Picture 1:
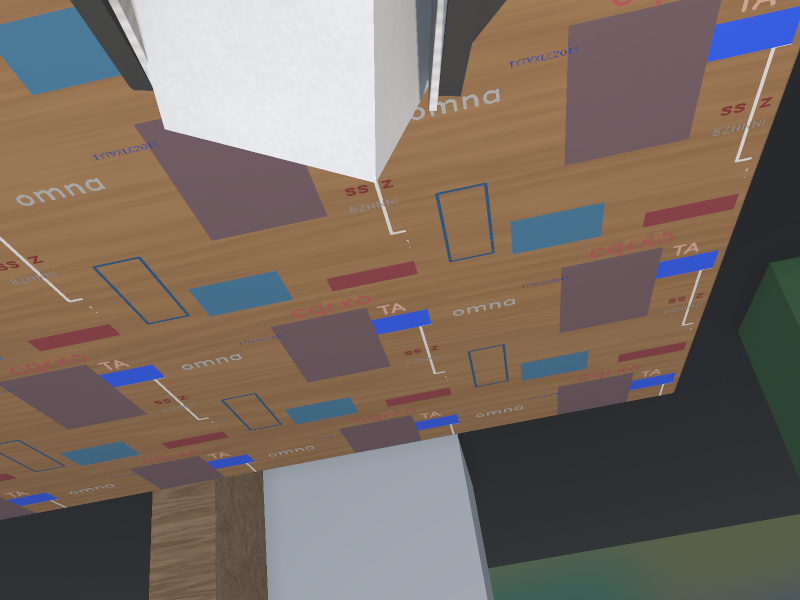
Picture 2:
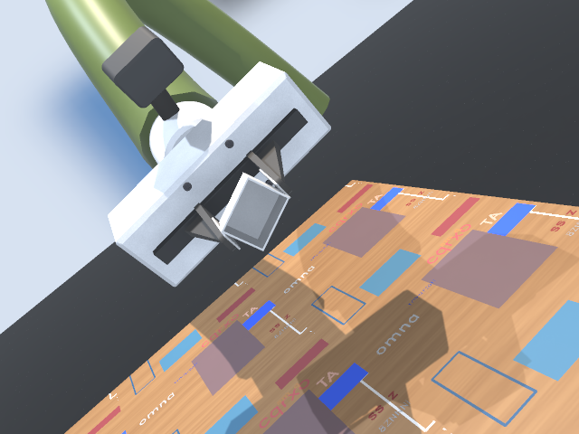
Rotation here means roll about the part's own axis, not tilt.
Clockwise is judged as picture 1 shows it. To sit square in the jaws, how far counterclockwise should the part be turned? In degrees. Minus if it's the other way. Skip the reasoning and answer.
+19
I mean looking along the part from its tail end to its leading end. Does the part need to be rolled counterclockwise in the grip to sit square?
Yes
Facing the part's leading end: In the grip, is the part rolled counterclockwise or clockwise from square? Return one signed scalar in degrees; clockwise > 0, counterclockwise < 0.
-19
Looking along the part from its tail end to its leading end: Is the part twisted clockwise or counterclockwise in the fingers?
Clockwise
